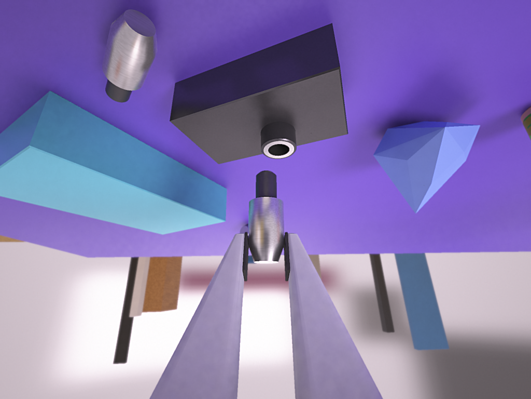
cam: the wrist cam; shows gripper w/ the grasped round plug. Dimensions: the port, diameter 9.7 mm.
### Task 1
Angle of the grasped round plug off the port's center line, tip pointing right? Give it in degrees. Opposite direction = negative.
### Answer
1
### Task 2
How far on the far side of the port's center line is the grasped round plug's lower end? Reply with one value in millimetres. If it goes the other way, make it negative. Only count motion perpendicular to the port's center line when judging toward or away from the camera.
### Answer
3.9
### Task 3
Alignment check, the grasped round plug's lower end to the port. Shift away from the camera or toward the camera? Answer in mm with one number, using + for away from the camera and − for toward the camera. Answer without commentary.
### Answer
-3.9
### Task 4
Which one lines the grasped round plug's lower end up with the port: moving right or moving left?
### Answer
Right
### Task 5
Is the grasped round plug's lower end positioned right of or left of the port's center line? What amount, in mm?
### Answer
6.1 mm left
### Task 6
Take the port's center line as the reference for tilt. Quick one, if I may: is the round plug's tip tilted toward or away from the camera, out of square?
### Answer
Toward
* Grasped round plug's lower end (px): (266, 173)
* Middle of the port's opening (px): (278, 150)
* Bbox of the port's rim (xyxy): [268, 143, 289, 155]
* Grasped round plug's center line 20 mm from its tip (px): (266, 216)
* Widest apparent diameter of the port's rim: 22 px
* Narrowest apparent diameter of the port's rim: 12 px
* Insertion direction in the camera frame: [-0.02, -0.93, 0.36]
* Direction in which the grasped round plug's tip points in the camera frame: [0.00, -0.94, 0.33]
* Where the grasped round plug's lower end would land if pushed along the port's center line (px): (265, 155)
